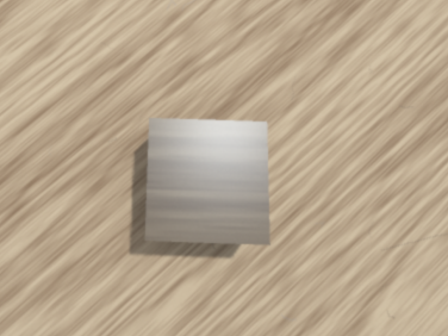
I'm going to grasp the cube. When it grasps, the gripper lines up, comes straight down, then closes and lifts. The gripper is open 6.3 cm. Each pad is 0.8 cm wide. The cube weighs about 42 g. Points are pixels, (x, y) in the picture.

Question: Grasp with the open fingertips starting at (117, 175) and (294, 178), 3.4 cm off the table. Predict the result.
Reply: It's held firmly, and lifts cleanly.
